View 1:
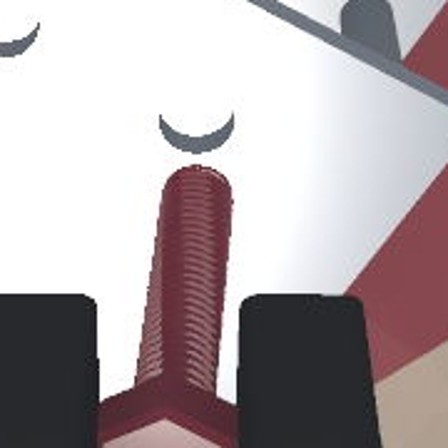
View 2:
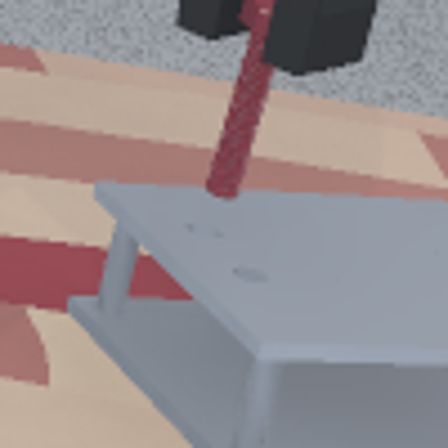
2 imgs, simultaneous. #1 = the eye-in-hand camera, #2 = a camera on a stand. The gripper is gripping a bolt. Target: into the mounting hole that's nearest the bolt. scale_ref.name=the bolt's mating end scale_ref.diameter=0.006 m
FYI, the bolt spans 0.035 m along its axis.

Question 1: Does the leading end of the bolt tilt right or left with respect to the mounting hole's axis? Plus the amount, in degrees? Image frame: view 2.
left, 2°

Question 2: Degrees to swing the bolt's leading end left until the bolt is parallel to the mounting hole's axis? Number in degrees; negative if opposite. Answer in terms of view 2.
-2

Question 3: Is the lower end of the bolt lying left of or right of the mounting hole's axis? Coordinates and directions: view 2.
right

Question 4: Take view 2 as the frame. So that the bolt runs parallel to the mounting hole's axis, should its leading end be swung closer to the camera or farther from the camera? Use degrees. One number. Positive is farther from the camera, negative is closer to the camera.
-4

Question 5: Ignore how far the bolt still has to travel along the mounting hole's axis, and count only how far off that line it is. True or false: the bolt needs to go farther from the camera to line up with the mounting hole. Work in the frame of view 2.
False

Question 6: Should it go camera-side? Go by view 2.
Yes.

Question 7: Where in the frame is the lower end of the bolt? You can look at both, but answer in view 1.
[197, 193]

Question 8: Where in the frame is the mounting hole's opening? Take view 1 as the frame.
[196, 121]

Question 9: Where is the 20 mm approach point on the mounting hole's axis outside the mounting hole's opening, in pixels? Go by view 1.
[199, 262]

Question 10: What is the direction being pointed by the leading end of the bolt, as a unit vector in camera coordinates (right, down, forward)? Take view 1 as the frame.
[0.09, -0.58, 0.81]

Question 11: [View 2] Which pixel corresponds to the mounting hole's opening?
[204, 231]

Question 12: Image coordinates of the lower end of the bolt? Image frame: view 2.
[221, 191]

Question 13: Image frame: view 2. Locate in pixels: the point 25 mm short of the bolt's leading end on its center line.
[260, 60]

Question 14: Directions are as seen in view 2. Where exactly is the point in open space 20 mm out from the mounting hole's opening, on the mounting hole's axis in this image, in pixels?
[230, 122]

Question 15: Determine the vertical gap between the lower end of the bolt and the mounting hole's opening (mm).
6.8 mm

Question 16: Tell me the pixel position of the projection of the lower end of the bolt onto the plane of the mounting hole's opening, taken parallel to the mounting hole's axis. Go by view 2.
[212, 228]

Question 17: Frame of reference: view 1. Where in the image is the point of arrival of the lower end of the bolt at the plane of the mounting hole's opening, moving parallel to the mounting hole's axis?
[197, 148]
